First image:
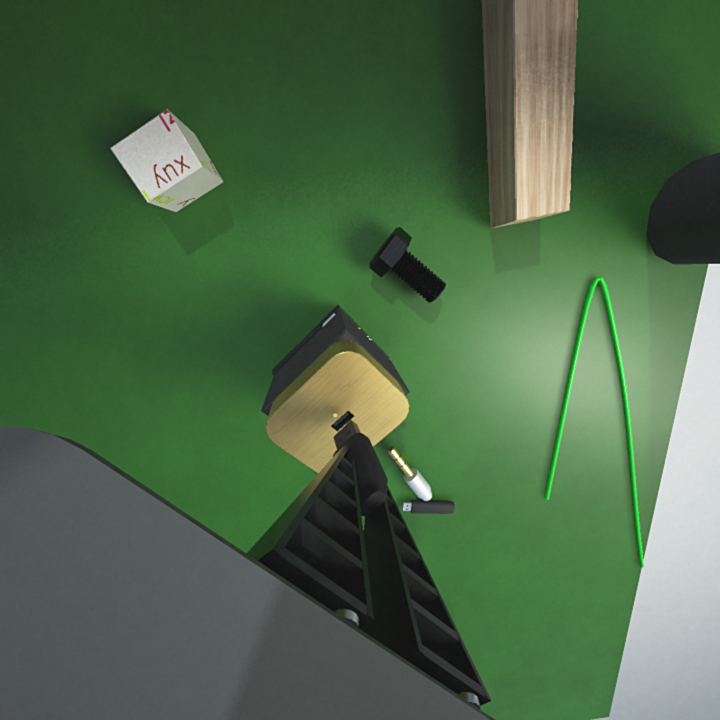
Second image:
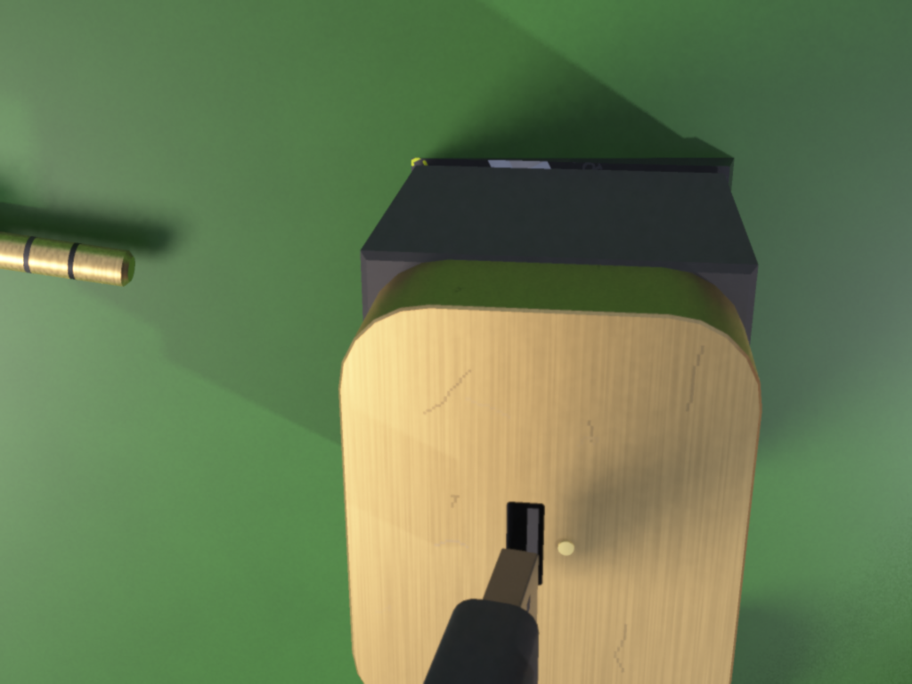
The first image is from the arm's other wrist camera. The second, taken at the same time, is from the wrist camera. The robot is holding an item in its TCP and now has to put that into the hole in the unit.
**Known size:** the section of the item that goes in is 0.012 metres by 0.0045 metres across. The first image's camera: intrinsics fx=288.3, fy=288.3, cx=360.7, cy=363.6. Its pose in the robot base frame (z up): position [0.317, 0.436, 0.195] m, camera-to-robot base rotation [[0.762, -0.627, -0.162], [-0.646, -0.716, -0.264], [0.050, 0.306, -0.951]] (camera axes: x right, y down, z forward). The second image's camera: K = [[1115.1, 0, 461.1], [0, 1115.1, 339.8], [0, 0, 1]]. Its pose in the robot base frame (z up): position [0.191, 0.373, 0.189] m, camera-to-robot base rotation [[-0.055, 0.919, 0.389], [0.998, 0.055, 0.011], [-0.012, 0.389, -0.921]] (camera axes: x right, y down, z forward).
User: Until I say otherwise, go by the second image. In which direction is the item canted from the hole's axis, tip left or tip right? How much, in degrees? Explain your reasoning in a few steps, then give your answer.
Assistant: Tip at (519, 589)
10 mm back along its center line: (500, 645)
If it were straight, that would be at (513, 642)
The difference has a component of 12.0 px left
At about 8.92 px/mm, that's 12.0 / 8.92 = 1.3 mm
Its tail end leans asin(1.3 / 10) = 7° that way, so its tip points right
So: 7° right
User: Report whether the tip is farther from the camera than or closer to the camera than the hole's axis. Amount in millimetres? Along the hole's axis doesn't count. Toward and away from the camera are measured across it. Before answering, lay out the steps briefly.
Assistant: The second image: tip at (519, 589), hole at (524, 544)
The first image: tip at (345, 430), hole at (342, 421)
Let g be the gap along the axis, d the offset away from the second image's camera, and s the offset to the right in the second image
s ≈ 0.1 mm
In the second image it looks 5.4 mm out along the axis: 0.55 g + 0.84 d = 5.4
In the first image it looks 4.4 mm out along the axis: 0.55 g - 0.46 d - 0.69 s = 4.4
Solving: g = 8.7 mm, d = 0.7 mm
So: 0.7 mm farther
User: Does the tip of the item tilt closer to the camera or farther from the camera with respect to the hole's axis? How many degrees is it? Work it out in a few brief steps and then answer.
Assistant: If it were straight, the item would be seen about 36° from end-on
It's seen about 41° from end-on
Its tail end leans 41 - 36 = 5° farther from the camera, so its tip points closer to the camera
So: 5° closer
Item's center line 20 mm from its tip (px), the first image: (356, 460)
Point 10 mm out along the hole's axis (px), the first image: (344, 433)
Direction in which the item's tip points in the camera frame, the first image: [-0.27, -0.42, 0.87]
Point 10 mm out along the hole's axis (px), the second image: (519, 590)
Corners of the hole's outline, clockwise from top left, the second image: (506, 501), (545, 503), (542, 586), (505, 583)
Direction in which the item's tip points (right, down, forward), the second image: [0.26, -0.44, 0.86]
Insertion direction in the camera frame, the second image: [0.12, -0.39, 0.91]
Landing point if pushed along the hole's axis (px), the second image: (524, 549)
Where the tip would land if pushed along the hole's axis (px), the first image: (343, 420)
